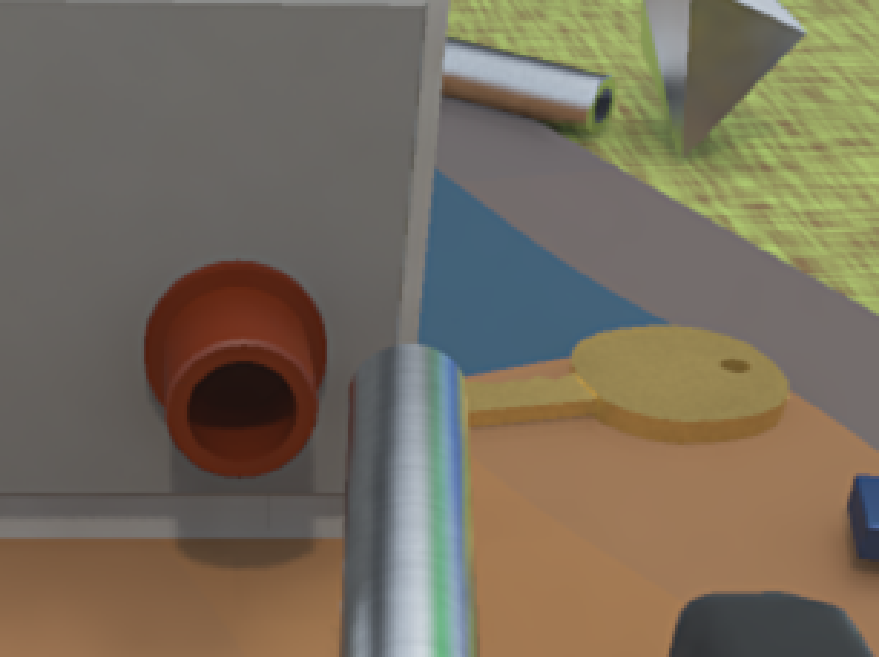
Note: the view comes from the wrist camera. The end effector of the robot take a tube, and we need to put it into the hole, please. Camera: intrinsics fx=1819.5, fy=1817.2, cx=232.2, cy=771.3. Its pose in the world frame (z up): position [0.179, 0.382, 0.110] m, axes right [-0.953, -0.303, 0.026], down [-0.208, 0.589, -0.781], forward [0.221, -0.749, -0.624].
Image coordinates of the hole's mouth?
(241, 412)

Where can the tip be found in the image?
(407, 396)

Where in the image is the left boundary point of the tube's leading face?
(349, 403)

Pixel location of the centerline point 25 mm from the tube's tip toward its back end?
(408, 584)

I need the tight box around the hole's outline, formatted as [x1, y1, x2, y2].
[186, 361, 297, 461]

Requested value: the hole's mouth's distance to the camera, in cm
18.4 cm

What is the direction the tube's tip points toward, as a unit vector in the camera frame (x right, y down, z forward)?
[0.06, -0.70, 0.71]

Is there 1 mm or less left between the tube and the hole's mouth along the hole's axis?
No

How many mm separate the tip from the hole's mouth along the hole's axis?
25.7 mm

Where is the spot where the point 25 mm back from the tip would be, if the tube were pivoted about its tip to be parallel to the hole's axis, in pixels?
(449, 555)

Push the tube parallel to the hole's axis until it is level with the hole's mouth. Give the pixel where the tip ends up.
(374, 269)

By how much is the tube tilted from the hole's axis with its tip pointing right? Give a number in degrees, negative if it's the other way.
+7

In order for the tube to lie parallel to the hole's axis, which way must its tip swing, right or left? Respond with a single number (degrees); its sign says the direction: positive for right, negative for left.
-7

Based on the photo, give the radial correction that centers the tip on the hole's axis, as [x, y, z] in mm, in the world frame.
[11.4, 4.2, -14.9]

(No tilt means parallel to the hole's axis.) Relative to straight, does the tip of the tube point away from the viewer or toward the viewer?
toward

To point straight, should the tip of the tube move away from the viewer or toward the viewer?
away

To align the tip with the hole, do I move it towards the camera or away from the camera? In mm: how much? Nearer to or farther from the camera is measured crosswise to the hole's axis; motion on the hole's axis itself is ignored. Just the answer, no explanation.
Away, 12.0 mm

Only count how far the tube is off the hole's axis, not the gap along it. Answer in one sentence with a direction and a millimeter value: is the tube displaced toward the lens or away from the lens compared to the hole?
It is displaced 12.0 mm toward the lens.

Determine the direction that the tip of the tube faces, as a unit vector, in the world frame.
[0.24, -0.96, 0.10]

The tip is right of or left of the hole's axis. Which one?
Right

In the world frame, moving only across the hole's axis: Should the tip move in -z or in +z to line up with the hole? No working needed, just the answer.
-z
